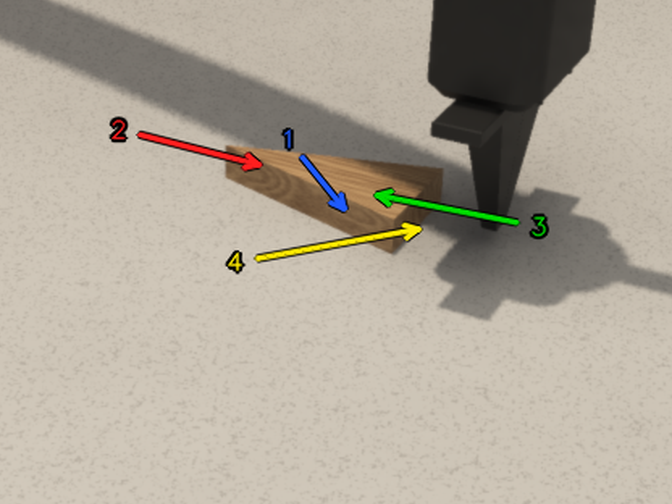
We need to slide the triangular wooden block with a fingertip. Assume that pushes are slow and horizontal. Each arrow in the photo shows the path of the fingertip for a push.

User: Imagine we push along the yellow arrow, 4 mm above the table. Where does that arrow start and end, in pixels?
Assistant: From (257, 258) to (418, 229)

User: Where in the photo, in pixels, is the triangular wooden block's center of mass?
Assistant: (351, 193)

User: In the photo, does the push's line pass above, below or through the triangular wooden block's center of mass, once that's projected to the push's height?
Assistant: Below it

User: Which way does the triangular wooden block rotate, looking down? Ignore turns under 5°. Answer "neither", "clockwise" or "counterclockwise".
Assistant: counterclockwise
